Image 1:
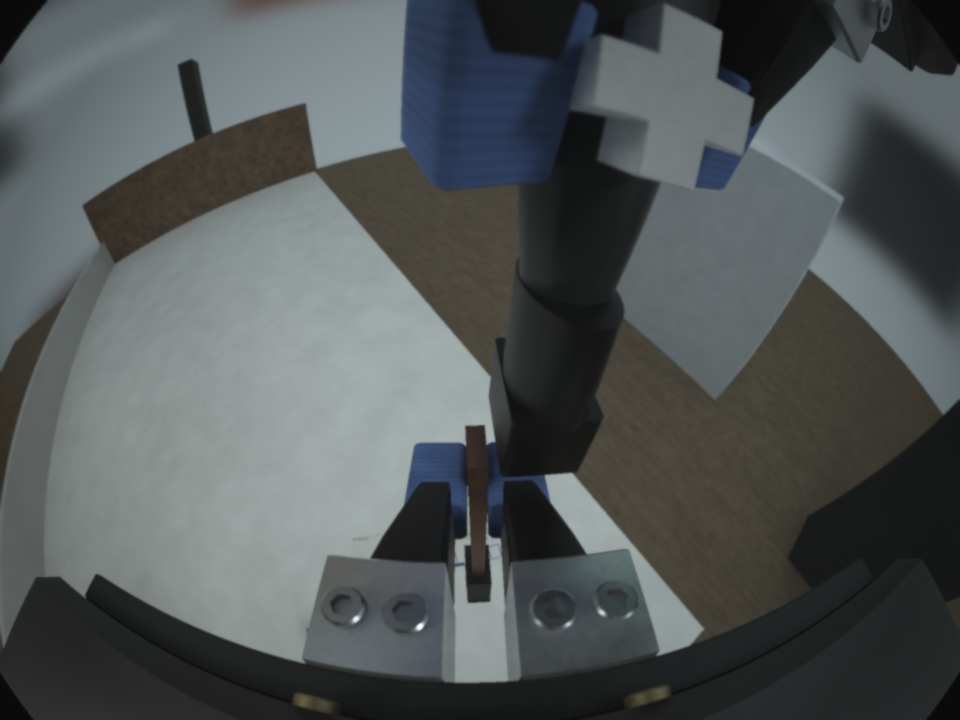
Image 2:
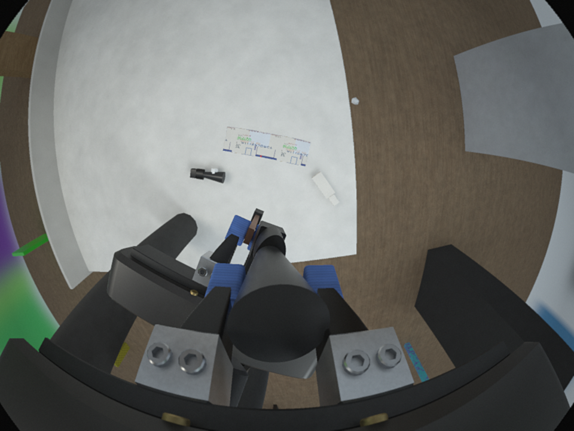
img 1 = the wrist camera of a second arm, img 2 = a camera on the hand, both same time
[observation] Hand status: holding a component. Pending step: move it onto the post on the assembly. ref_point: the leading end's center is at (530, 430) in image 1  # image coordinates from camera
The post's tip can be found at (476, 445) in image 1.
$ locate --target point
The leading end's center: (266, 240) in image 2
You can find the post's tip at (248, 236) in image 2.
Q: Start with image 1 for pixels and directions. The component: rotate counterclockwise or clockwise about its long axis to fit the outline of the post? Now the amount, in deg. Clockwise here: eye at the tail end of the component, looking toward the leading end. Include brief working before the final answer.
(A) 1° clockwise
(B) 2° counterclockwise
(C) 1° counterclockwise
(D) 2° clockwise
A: Across its leading end, its midline runs from (493, 432) to (566, 429)
Matched to the post, that would run from (493, 431) to (566, 430)
So it's rolled about 2° counterclockwise
Final answer: D
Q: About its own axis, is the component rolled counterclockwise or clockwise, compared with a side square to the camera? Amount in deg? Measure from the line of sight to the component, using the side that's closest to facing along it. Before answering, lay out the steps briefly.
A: Across its leading end, its midline runs from (493, 432) to (566, 429)
Square to the camera, that would run from (494, 421) to (566, 440)
So it's rolled about 22° counterclockwise
Final answer: 22° counterclockwise
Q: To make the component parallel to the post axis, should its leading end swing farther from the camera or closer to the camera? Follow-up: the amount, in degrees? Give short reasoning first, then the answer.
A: If it were straight, the component would be seen about 42° from end-on
It's seen about 41° from end-on
Its tail end leans 42 - 41 = 1° closer to the camera, so its leading end points farther from the camera
Final answer: 1° closer
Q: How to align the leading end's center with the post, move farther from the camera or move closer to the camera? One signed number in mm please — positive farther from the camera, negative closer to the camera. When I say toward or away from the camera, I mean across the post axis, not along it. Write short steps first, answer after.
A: Image 1: leading end at (530, 430), post at (476, 445)
Image 2: leading end at (266, 240), post at (248, 236)
Let g be the gap along the axis, d the offset away from image 1's camera, and s the offset to the right in image 1
s ≈ 9.5 mm
In image 1 it looks 2.5 mm out along the axis: 0.62 g + 0.78 d - 0.09 s = 2.5
In image 2 it looks -2.1 mm out along the axis: 0.24 g - 0.96 d + 0.13 s = -2.1
Solving: g = 0.8 mm, d = 3.7 mm
Final answer: -3.7
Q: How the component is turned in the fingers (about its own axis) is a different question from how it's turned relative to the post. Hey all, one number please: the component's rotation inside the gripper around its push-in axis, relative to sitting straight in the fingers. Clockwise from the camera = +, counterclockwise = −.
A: 20°
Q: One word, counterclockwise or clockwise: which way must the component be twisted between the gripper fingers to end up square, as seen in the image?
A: counterclockwise
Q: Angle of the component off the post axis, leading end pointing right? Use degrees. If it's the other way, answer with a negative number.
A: -4
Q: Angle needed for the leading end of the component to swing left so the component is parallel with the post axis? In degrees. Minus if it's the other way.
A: -4
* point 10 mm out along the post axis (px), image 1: (476, 405)
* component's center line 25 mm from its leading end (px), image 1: (560, 311)
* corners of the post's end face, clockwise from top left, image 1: (465, 425), (484, 424), (488, 467), (466, 468)
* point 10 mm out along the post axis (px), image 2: (246, 240)
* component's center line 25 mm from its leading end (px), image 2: (268, 255)
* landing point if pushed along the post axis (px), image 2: (266, 239)
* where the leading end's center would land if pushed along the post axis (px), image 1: (530, 433)
